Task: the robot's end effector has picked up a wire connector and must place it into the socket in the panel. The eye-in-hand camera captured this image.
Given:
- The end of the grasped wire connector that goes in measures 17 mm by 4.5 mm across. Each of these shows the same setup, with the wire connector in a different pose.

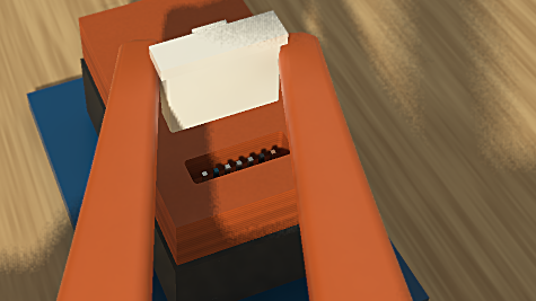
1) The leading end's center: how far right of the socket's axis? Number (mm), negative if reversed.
-3.2
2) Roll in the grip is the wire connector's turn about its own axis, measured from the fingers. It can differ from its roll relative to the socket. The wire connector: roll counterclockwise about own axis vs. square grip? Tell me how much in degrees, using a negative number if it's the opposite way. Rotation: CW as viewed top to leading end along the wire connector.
20
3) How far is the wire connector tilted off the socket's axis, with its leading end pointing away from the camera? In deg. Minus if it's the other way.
1
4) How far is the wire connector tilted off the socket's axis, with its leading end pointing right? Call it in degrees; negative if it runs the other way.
2
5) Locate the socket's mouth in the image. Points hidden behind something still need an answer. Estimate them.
(239, 156)

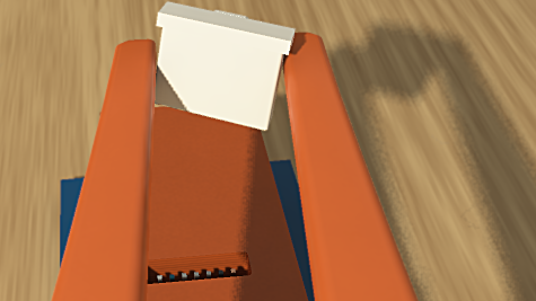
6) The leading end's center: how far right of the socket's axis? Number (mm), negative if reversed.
3.0
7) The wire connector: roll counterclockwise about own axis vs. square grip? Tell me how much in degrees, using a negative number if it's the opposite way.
-13
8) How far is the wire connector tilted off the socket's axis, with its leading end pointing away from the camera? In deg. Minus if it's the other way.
-13
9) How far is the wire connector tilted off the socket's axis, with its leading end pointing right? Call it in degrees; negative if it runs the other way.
-10
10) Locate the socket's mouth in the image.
(196, 267)

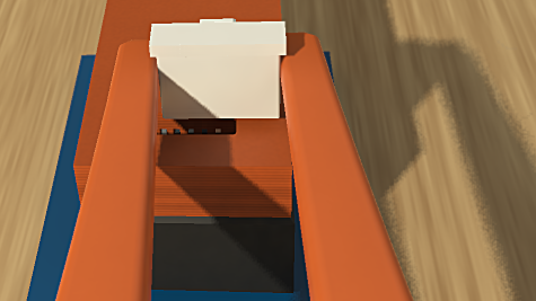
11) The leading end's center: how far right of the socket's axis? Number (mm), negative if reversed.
6.6
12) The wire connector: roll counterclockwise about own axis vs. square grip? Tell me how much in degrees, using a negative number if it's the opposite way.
-3
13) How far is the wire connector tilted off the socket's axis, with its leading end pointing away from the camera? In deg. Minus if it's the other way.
1
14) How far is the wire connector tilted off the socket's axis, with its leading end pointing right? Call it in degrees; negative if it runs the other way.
0
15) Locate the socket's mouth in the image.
(176, 123)

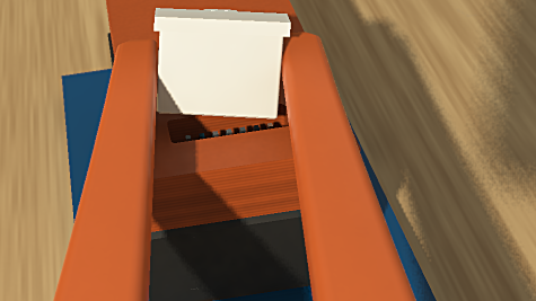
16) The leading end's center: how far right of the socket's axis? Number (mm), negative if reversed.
-1.7
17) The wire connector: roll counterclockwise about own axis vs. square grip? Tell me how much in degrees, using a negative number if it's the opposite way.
1
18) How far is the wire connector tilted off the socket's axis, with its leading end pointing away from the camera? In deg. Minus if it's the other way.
-21
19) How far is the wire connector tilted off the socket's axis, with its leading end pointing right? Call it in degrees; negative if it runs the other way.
-6
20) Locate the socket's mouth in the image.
(228, 123)

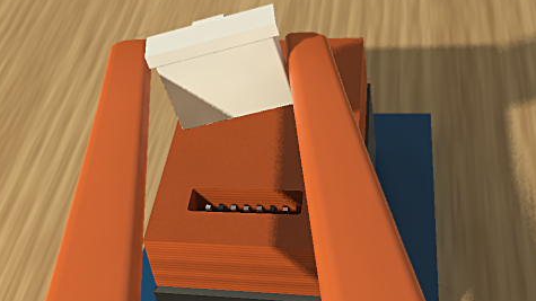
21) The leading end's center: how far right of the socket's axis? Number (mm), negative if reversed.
1.7
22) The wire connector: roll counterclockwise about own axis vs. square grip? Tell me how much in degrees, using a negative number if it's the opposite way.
-1
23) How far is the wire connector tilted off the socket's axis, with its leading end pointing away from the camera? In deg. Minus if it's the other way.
-3
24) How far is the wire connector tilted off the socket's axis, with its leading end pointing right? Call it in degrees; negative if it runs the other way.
8
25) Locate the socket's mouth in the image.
(244, 200)

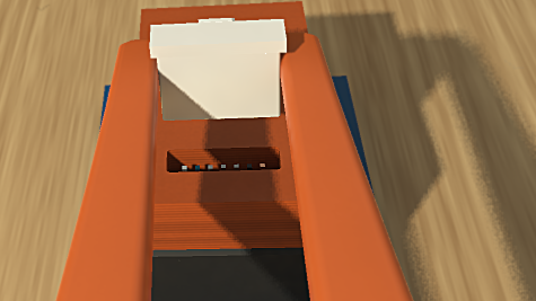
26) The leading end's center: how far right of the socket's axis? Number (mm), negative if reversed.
0.0
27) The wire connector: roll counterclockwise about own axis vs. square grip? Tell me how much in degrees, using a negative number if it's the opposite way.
0
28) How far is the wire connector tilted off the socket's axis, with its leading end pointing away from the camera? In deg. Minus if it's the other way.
0
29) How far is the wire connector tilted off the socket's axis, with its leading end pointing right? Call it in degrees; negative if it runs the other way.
0
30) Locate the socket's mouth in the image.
(223, 159)

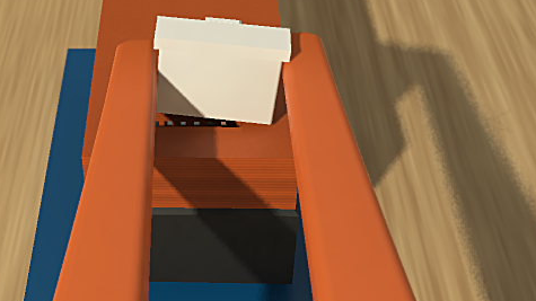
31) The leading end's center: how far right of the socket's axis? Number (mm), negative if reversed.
4.5
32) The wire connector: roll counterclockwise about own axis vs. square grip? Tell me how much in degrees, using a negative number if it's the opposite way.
-4
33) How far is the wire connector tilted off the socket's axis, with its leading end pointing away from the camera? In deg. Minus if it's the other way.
0
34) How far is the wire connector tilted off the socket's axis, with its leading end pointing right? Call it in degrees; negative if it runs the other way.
-5
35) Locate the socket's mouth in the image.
(183, 115)

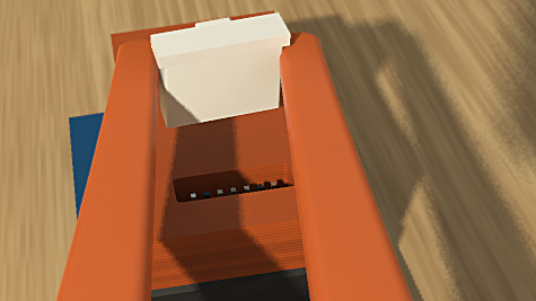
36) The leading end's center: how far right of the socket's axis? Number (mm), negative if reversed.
-1.5
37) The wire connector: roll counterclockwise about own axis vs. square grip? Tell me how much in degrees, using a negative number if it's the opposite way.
14
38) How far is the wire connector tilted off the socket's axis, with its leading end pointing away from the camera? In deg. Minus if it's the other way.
3
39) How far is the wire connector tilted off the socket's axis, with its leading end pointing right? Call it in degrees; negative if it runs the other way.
-2
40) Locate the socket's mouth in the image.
(233, 182)
